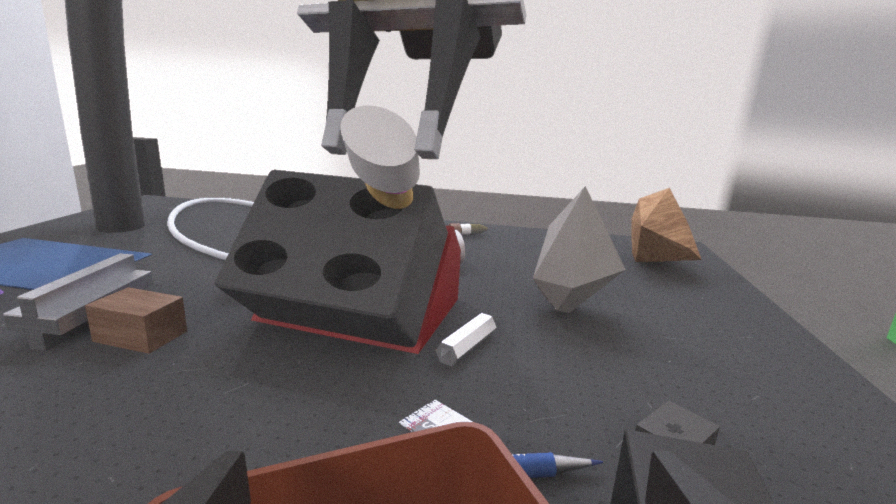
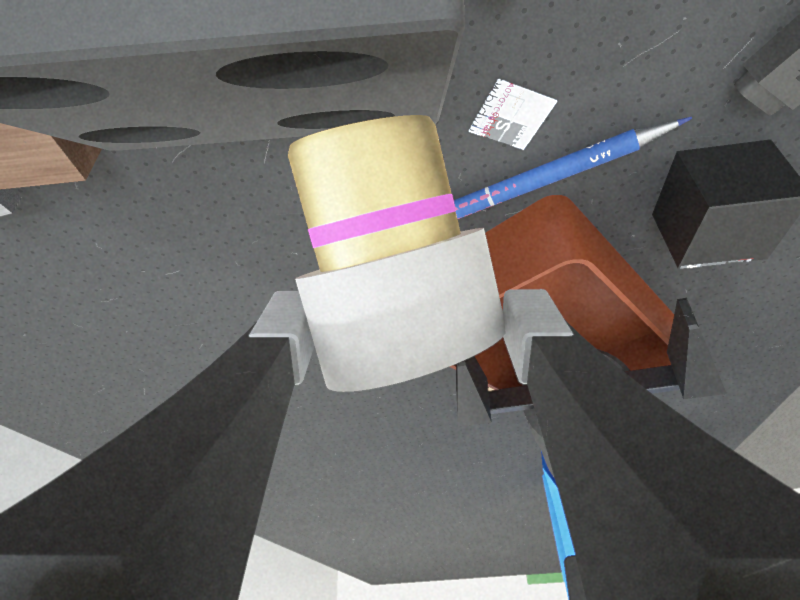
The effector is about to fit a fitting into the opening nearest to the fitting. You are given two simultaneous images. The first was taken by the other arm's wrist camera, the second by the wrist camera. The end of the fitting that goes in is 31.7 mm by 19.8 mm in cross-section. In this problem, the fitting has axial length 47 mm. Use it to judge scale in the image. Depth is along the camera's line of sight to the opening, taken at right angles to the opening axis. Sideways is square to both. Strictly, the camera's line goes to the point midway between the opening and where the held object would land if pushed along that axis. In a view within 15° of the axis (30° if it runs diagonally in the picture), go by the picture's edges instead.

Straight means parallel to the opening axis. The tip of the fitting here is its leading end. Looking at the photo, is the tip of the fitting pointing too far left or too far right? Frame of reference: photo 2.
It's pointing too far left.
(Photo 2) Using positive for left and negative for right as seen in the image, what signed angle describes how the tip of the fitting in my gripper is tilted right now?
10°
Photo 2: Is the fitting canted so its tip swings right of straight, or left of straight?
Left
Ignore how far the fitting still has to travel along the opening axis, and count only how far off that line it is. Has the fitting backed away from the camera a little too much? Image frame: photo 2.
No
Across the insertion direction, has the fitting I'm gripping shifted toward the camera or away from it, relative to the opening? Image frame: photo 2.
It has shifted toward the camera.
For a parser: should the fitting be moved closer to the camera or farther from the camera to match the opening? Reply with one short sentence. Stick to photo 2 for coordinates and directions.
It should be moved farther from the camera.
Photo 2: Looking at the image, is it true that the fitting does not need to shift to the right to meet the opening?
Yes
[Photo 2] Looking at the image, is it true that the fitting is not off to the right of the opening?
No
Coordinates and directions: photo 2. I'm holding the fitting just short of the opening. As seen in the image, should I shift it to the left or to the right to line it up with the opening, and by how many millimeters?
To the left, 11 mm
